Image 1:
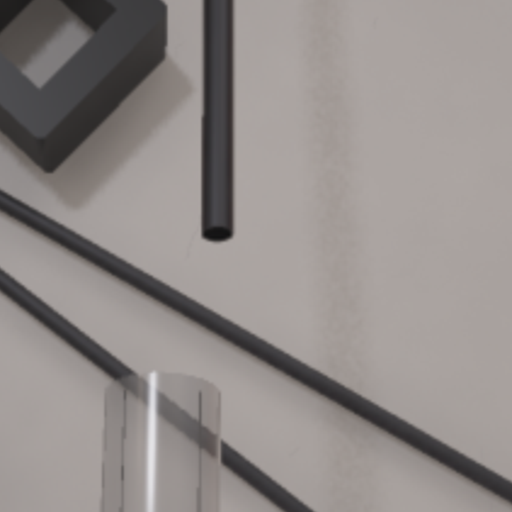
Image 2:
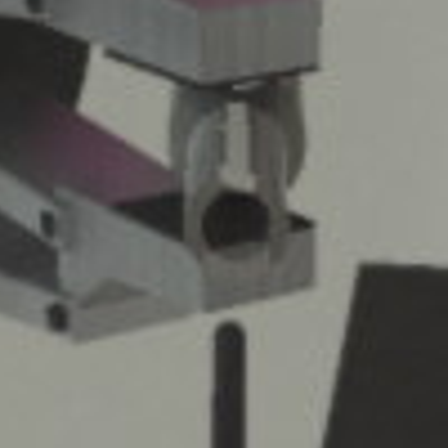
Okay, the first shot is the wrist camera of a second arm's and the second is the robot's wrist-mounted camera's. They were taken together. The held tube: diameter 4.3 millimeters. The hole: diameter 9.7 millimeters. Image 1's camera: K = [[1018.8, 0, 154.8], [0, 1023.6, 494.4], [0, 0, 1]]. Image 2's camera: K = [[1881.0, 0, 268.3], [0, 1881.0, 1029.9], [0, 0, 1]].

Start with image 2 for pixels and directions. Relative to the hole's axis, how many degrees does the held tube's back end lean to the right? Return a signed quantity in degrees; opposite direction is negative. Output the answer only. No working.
0
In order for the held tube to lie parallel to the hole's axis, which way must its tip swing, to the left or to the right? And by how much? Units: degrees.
0°
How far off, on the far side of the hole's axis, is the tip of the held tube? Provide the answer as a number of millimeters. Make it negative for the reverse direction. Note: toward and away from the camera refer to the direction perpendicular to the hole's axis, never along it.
7
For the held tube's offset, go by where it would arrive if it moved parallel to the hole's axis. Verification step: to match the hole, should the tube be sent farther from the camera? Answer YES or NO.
NO
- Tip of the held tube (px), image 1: (217, 234)
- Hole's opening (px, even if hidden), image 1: (162, 394)
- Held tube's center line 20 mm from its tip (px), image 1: (217, 100)
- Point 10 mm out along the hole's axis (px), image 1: (164, 320)
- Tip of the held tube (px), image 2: (229, 336)
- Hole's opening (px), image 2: (236, 226)
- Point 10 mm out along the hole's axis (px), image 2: (236, 251)
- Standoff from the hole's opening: 22 mm
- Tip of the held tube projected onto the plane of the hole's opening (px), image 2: (230, 276)
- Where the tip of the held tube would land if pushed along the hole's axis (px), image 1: (216, 392)
